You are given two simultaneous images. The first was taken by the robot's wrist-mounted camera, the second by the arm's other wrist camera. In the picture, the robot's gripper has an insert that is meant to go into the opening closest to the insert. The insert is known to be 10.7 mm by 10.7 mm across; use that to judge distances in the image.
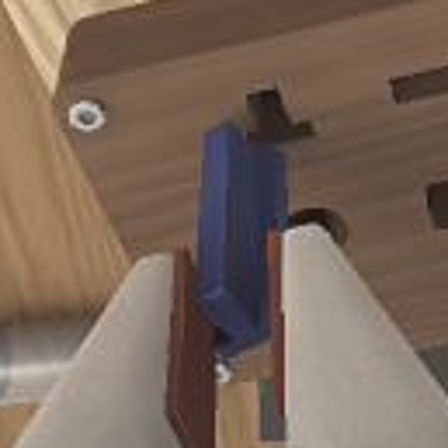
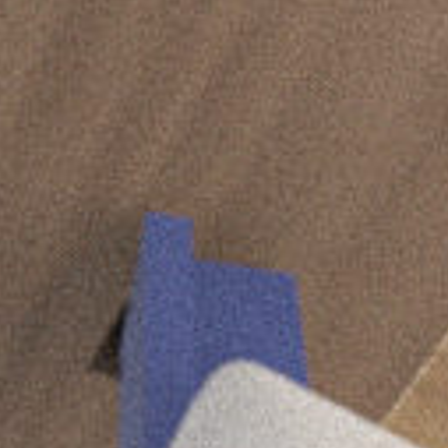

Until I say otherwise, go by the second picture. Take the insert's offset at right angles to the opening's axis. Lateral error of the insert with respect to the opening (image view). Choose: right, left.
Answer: Right

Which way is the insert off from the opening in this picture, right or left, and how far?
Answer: Right, 1.0 mm

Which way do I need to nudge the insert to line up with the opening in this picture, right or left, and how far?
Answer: Left, 1.0 mm

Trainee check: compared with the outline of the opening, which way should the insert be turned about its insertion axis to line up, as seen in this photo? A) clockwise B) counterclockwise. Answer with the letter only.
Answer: A

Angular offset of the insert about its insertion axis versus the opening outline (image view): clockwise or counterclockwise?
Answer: counterclockwise

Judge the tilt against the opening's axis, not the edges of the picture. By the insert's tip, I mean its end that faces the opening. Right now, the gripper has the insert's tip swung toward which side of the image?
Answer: Left

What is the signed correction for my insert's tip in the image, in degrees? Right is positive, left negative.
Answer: 4°

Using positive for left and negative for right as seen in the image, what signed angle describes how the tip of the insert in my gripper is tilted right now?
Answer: 4°

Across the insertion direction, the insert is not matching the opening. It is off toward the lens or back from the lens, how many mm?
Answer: Toward the lens, 6.2 mm.

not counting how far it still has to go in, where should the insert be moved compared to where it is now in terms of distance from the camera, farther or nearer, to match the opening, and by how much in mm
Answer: farther, 6.2 mm

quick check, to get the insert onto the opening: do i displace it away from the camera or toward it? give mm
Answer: away from the camera, 6.2 mm
